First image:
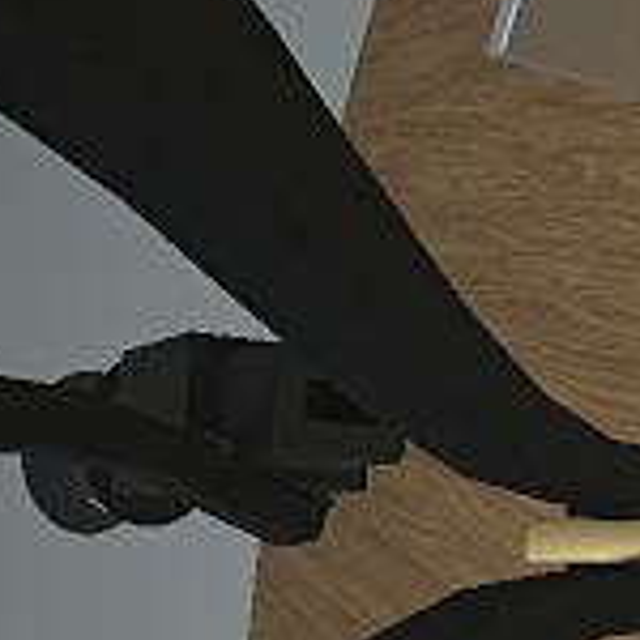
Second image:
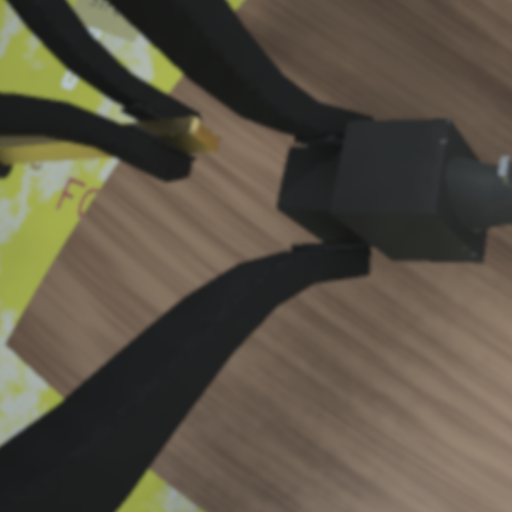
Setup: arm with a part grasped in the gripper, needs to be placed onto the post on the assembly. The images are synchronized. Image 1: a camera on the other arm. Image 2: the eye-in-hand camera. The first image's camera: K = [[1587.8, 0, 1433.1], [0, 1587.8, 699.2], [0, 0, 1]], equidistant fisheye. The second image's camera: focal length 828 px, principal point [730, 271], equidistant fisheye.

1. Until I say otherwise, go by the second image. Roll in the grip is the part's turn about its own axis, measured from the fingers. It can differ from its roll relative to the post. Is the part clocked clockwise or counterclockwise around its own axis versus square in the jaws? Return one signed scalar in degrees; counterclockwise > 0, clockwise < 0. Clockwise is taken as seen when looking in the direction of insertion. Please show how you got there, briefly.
Across its leading end, its midline runs from [298, 226] to [310, 165]
Square in the fingers, that would run from [304, 228] to [305, 162]
So it's rolled about 20° clockwise
Final answer: -20
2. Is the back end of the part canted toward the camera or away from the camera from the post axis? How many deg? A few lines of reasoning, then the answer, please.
Leading end at [304, 195]
30 mm back along its center line: [496, 195]
If it were straight, that would be at [492, 195]
The difference has a component of 4.1 px away from the camera
At about 2.61 px/mm, that's 4.1 / 2.61 = 1.6 mm
Its back end leans asin(1.6 / 30) = 3° that way, so its leading end points toward the camera
Final answer: Away, 3 deg
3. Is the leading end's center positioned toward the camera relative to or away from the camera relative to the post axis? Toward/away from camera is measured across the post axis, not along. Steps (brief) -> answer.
The second image: leading end at [304, 195], post at [208, 134]
The first image: leading end at [344, 402], post at [557, 543]
Let g be the gap along the axis, d the offset away from the second image's camera, and s the offset downward in the second image
s ≈ 9.8 mm
In the second image it looks 14.1 mm out along the axis: 0.76 g + 0.64 d - 0.03 s = 14.1
In the first image it looks 19.6 mm out along the axis: 0.7 g - 0.64 d - 0.31 s = 19.6
Solving: g = 25.4 mm, d = -7.6 mm
Final answer: Toward
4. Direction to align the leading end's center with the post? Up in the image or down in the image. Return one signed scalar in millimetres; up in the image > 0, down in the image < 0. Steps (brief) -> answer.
Leading end at [304, 195], post at [208, 134]
Gap along the axis ≈ 25.4 mm
Pushed straight on, it lands at [179, 196]
Its miss has a component of 60.9 px down in the image
Scale that way ≈ 6.2 px/mm
Offset = 60.9 / 6.2 = 9.8 mm
Final answer: 9.8
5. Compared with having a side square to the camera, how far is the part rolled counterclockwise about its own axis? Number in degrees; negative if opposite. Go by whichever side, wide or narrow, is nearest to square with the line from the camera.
-21
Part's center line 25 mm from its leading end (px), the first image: [210, 427]
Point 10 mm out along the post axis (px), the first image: [474, 544]
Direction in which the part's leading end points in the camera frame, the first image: [0.96, 0.03, -0.29]
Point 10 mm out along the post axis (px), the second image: [253, 132]
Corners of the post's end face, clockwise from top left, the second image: [197, 117], [222, 136], [218, 150], [193, 132]
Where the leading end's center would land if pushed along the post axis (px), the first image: [536, 381]
